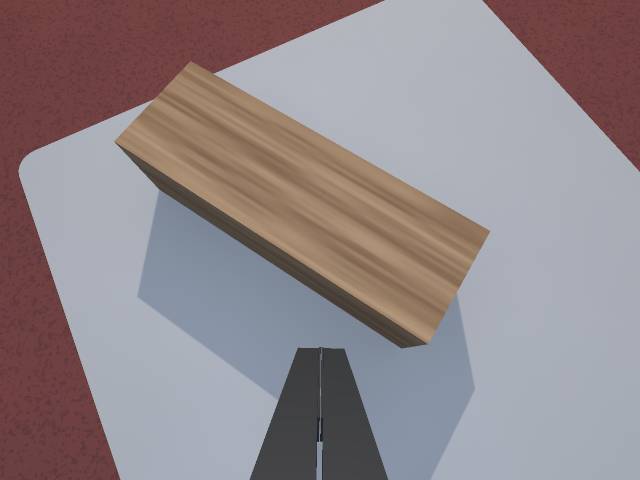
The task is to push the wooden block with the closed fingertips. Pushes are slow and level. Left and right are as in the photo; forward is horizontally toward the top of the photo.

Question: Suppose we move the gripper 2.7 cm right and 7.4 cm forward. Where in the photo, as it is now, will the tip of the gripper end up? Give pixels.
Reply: (388, 166)

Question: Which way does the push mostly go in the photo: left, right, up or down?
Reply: up

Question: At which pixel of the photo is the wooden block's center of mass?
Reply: (297, 206)

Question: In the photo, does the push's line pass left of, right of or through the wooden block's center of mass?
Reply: Right of it

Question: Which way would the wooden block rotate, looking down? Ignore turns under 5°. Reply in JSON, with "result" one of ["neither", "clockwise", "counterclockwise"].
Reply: {"result": "counterclockwise"}
